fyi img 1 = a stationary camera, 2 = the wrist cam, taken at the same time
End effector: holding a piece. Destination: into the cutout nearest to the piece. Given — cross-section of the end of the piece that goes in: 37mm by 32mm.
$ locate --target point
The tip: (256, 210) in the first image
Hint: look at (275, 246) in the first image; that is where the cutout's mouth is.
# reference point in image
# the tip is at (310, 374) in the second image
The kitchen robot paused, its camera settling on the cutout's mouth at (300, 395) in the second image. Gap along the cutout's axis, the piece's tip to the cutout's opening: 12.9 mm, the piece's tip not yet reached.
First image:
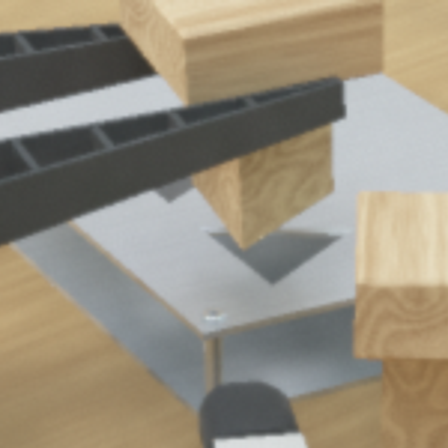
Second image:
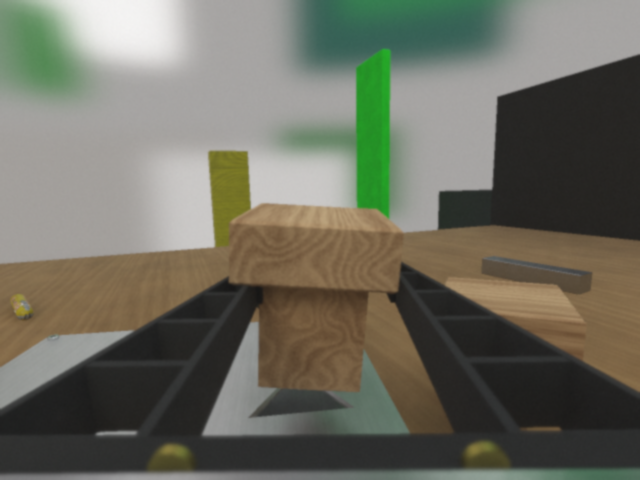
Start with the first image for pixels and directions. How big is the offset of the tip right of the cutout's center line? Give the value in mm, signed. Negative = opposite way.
-4.6
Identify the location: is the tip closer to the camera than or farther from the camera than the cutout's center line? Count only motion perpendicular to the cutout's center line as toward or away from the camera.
closer
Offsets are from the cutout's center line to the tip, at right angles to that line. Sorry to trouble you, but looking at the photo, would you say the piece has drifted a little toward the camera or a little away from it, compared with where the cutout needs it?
toward
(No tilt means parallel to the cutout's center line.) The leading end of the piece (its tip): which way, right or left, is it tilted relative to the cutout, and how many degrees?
Right, 2°
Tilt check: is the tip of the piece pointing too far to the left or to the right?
right
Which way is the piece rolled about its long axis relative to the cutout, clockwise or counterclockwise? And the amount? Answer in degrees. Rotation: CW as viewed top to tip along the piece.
8 degrees clockwise
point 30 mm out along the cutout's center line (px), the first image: (274, 137)
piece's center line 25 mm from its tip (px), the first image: (253, 121)
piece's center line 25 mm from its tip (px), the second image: (313, 314)
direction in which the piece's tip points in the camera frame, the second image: [-0.06, 0.97, 0.23]
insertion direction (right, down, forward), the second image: [0.02, 0.99, 0.17]
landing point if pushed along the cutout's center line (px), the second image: (310, 404)
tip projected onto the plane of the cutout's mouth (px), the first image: (257, 257)
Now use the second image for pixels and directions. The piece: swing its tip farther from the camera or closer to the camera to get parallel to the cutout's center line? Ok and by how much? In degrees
4 degrees closer
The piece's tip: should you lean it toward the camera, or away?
toward
